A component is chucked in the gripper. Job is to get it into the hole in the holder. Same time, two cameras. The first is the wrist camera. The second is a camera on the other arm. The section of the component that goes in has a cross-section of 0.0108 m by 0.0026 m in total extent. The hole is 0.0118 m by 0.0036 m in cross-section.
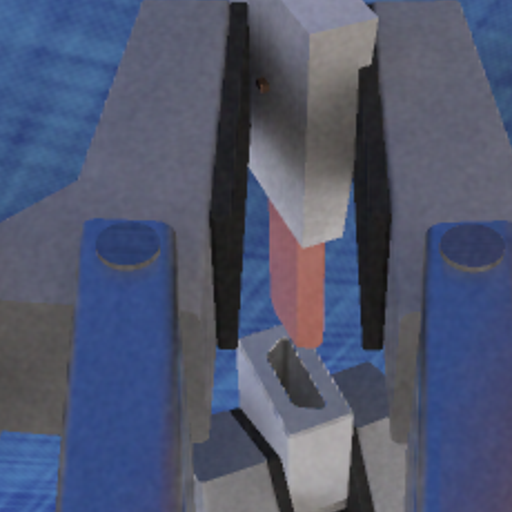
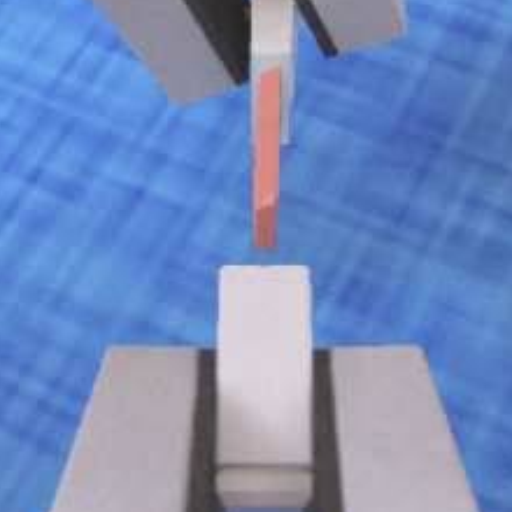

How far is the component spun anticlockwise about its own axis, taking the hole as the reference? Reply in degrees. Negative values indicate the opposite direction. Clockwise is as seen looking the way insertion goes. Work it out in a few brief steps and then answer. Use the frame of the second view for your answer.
Across its tip, its midline runs from [255, 229] to [274, 230]
Matched to the hole, that would run from [255, 229] to [274, 230]
So it's rolled about 0°
Final answer: 0

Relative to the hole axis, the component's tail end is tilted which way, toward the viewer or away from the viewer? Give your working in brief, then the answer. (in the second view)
Tip at [264, 229]
30 mm back along its center line: [272, 45]
If it were straight, that would be at [264, 30]
The difference has a component of 14.2 px away from the viewer
At about 5.77 px/mm, that's 14.2 / 5.77 = 2.5 mm
Its tail end leans asin(2.5 / 30) = 5° that way, so its tip points toward the viewer
Final answer: away

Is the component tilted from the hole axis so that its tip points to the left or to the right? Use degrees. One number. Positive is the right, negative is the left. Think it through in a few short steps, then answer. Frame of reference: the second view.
Tip at [264, 229]
30 mm back along its center line: [272, 45]
If it were straight, that would be at [264, 30]
The difference has a component of 7.9 px to the right
At about 8.14 px/mm, that's 7.9 / 8.14 = 1.0 mm
Its tail end leans asin(1.0 / 30) = 2° that way, so its tip points to the left
Final answer: -2
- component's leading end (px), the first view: [293, 326]
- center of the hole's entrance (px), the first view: [293, 375]
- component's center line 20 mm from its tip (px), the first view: [293, 201]
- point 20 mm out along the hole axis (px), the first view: [293, 273]
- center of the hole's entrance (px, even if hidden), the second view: [264, 310]
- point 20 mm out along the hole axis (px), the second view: [264, 158]
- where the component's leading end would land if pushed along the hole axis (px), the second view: [264, 310]
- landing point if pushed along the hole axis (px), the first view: [293, 375]
